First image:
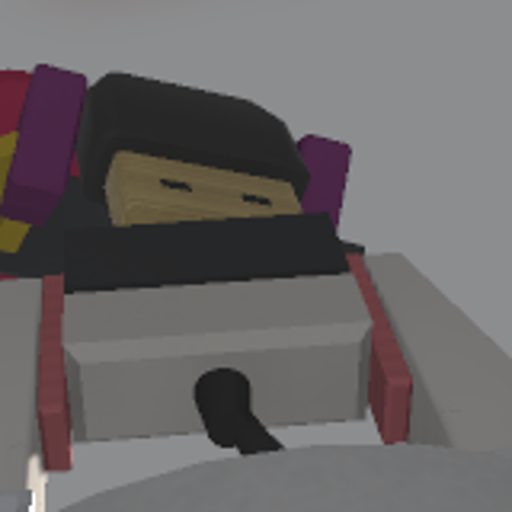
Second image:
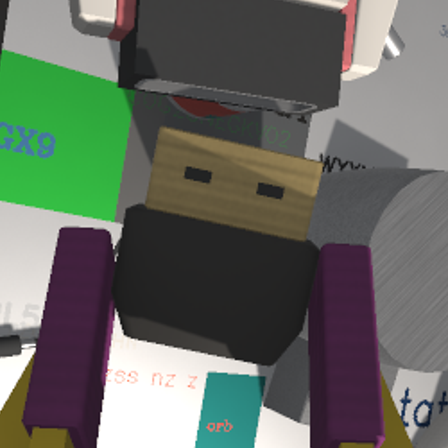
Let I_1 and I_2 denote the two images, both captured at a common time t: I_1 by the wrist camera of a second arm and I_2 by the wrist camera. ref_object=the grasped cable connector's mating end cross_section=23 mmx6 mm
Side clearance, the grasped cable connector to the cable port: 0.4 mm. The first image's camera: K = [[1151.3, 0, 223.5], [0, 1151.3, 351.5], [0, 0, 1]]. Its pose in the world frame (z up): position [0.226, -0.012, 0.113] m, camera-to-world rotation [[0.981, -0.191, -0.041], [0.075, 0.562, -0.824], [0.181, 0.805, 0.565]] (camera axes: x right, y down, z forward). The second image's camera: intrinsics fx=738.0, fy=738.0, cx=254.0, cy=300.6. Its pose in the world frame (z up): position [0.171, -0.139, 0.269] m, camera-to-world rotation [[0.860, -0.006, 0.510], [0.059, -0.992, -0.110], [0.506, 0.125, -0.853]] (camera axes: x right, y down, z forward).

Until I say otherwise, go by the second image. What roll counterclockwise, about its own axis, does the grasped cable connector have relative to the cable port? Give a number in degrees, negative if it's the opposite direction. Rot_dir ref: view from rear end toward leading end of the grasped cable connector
19
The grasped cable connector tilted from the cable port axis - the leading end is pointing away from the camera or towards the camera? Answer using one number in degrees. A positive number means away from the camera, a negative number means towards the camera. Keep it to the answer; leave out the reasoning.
-6
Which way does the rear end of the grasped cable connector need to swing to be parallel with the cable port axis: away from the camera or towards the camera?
towards
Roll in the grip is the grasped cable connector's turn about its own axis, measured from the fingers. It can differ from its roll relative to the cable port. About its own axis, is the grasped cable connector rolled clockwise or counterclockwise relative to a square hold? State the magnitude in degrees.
1° counterclockwise
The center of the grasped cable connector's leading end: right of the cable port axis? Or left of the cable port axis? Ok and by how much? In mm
2.5 mm right
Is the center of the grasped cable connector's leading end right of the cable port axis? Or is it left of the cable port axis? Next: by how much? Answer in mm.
2.5 mm right
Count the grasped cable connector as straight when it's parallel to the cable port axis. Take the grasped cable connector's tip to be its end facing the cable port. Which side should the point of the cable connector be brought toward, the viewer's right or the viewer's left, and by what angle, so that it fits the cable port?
The viewer's left, 7°
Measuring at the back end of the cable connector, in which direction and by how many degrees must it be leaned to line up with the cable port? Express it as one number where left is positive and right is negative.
-7°
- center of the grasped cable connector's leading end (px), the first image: (217, 239)
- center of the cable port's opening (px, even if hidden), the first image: (199, 266)
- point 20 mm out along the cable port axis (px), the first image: (185, 188)
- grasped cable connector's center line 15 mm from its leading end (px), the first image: (194, 171)
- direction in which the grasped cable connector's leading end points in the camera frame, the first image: [0.20, 0.64, -0.74]
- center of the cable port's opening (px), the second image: (227, 96)
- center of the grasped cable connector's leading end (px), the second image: (242, 144)
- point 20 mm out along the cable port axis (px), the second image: (216, 241)
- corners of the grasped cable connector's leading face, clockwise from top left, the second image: (159, 125), (324, 162), (319, 162), (163, 127)
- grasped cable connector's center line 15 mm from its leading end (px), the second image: (220, 248)
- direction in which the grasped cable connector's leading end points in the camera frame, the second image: [0.21, -0.96, -0.17]
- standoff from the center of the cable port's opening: 6.2 mm
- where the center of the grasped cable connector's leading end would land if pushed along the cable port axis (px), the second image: (246, 99)
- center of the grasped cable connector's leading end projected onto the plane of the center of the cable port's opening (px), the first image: (223, 265)
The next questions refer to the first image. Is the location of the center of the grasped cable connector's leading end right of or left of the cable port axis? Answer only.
right
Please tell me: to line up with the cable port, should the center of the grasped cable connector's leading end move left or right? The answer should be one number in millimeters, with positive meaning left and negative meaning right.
2.6
